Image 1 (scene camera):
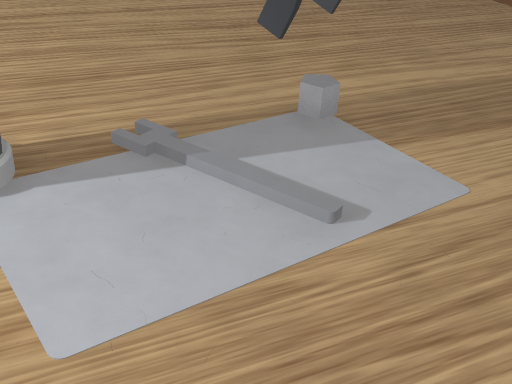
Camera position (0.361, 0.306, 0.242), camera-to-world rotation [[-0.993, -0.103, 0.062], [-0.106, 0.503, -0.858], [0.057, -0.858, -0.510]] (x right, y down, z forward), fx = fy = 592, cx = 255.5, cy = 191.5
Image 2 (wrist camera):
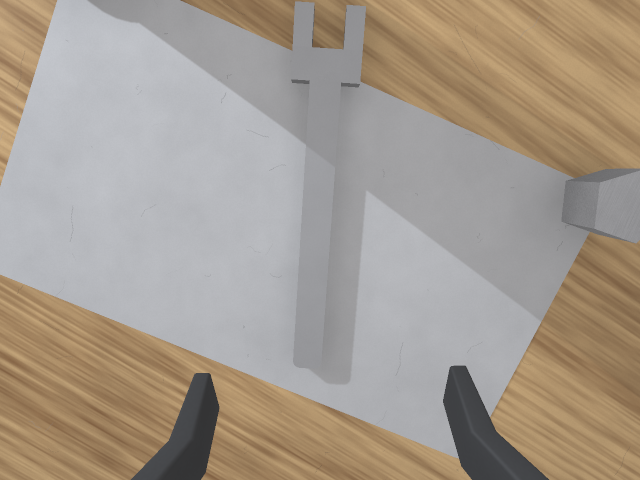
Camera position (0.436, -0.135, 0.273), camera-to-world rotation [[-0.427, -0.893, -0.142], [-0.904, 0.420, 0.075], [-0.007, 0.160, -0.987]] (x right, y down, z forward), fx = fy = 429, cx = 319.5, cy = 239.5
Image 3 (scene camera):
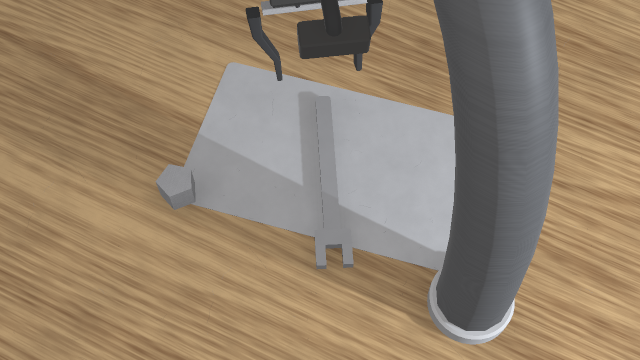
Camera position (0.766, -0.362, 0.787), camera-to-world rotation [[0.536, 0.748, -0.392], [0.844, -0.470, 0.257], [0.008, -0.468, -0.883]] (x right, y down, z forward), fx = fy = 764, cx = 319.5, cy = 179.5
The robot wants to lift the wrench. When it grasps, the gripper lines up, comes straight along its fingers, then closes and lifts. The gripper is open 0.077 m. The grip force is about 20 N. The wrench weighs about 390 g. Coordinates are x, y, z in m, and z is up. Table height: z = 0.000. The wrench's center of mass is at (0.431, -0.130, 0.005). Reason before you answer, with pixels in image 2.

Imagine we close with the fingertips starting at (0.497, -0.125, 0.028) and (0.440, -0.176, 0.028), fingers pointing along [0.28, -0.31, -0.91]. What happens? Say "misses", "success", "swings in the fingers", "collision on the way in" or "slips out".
Open fingertips: (257, 75) and (387, 131)
Their height above the table: 0.028 m
Way in: clear.
Between the pads: nothing. They close 0.015 m short of it.
Answer: misses
